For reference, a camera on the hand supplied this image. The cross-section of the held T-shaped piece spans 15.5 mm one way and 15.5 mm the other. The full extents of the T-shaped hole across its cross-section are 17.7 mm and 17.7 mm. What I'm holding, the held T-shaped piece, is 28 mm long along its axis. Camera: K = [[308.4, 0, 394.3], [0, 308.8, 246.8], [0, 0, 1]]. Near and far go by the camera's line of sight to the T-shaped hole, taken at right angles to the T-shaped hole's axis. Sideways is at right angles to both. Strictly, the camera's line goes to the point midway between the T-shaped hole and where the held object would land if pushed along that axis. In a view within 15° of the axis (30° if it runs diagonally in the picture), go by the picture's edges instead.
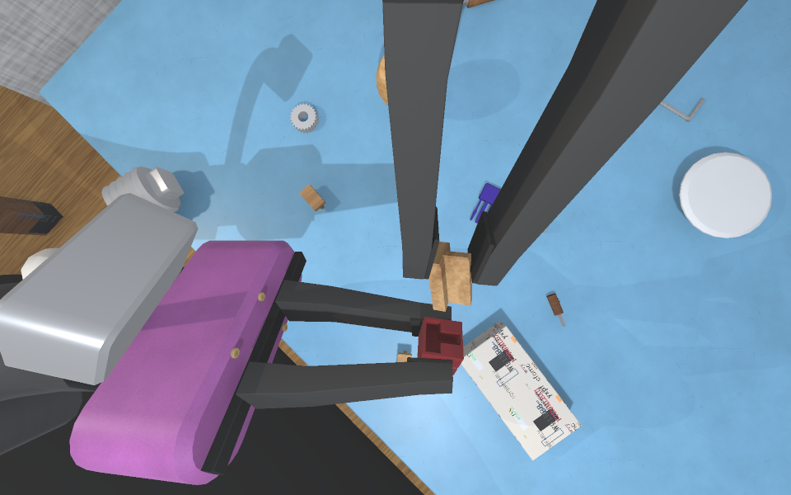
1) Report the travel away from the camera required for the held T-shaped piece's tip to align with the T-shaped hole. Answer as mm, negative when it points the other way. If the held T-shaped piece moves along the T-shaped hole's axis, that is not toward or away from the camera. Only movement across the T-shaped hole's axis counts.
-4.9
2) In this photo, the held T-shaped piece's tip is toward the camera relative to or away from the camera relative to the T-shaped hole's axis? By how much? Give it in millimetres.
4.9 mm away
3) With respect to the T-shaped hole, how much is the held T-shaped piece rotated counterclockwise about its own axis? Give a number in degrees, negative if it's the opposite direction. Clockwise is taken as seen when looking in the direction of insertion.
-14
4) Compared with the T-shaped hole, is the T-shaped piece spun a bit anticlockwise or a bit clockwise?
clockwise
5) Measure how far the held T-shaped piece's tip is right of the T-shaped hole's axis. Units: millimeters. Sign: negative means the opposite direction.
-1.9
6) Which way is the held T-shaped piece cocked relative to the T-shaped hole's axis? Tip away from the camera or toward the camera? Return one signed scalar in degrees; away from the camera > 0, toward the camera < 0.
-3
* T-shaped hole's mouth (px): (443, 337)
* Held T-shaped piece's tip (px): (454, 300)
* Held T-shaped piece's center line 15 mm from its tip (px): (452, 277)
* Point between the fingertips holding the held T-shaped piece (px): (448, 264)
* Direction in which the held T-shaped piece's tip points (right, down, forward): [0.17, 0.78, 0.60]
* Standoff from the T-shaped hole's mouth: 26.0 mm
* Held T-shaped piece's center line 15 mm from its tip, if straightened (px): (462, 281)
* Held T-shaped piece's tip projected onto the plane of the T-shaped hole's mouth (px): (443, 327)
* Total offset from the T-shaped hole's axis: 5.3 mm
